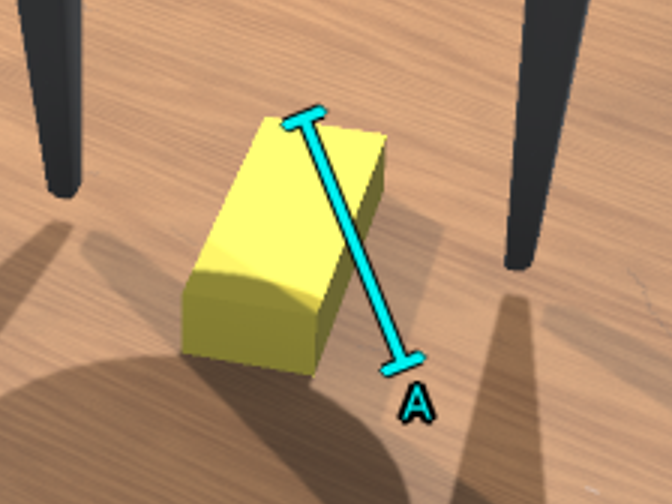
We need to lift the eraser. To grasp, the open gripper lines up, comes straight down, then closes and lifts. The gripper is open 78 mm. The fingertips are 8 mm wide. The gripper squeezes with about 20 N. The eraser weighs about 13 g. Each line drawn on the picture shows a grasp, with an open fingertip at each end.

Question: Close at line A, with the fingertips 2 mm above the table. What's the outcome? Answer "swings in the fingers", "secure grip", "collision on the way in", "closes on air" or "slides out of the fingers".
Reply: slides out of the fingers
